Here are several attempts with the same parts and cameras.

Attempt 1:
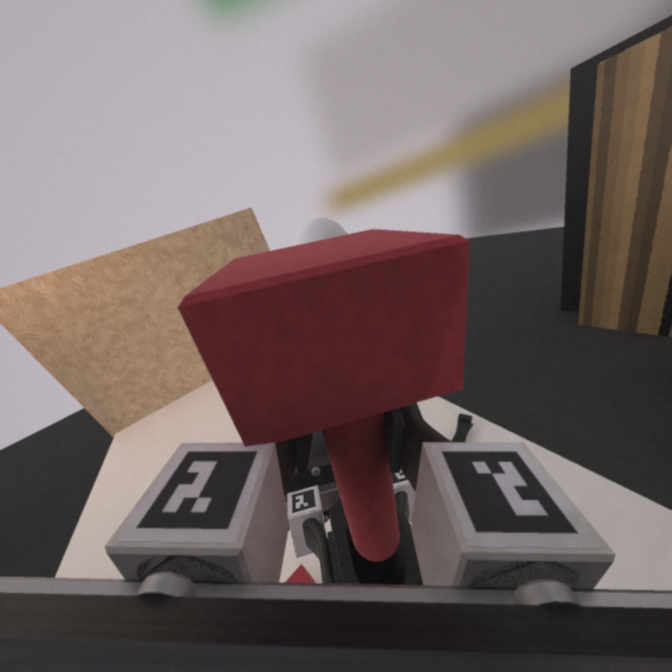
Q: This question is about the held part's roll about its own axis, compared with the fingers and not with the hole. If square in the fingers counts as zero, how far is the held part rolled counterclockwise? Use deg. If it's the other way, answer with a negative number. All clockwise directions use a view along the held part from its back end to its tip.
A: 13

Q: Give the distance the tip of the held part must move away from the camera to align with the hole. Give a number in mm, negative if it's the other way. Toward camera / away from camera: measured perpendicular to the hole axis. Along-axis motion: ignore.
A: -2.2

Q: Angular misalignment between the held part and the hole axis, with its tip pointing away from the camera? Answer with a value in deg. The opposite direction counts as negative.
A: 2

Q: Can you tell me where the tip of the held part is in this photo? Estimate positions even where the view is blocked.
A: [369, 513]

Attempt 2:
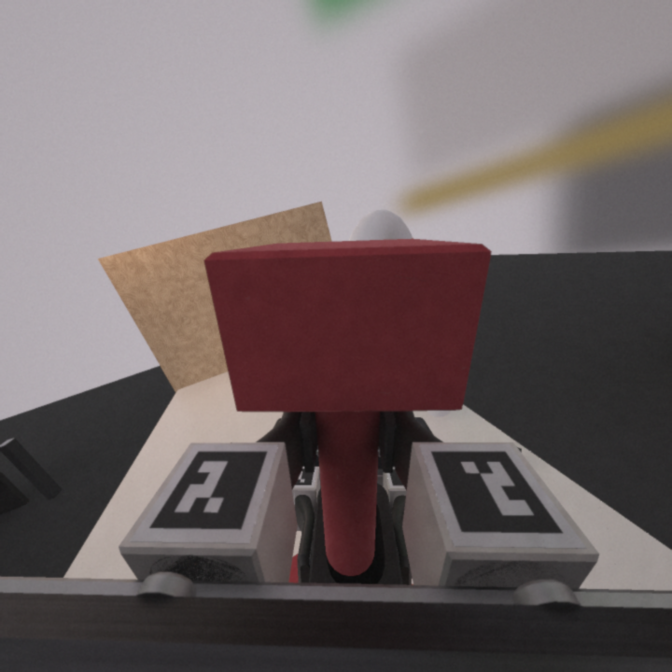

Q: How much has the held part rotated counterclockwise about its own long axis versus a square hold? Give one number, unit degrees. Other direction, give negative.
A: 0

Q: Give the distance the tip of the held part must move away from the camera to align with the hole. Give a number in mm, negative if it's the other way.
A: -1.5

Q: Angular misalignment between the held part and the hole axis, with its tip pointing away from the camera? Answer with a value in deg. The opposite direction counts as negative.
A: -2

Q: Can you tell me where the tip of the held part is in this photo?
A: [349, 525]
